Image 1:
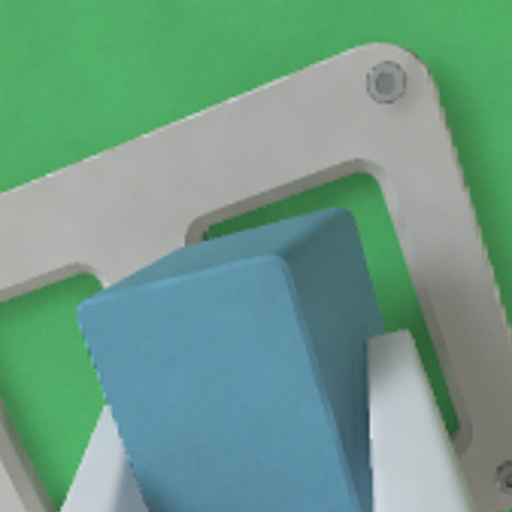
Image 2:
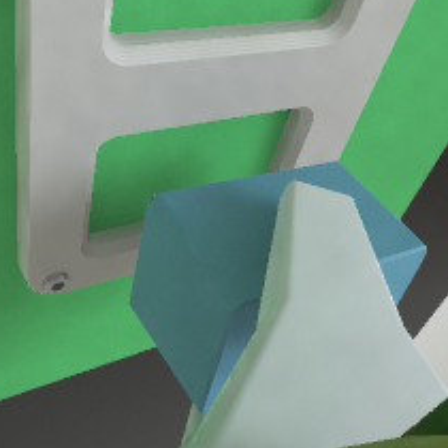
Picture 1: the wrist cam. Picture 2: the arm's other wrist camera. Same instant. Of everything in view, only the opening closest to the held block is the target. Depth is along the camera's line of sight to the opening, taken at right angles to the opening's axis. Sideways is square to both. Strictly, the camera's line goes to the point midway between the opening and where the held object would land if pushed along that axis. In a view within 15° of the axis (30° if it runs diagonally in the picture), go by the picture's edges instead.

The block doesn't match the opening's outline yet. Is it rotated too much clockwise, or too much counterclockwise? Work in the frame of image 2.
It's rotated too much clockwise.
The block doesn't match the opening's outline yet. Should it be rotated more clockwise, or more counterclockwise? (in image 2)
It should be rotated more counterclockwise.
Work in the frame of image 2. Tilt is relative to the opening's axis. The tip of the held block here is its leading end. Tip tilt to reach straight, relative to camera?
5° toward the camera.
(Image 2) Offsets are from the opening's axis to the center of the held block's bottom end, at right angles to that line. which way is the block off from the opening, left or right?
right
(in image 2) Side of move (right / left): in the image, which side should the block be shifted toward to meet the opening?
Left
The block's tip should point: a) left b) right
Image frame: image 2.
b
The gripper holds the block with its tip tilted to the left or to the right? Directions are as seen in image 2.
The tip is tilted to the left.
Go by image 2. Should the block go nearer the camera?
No
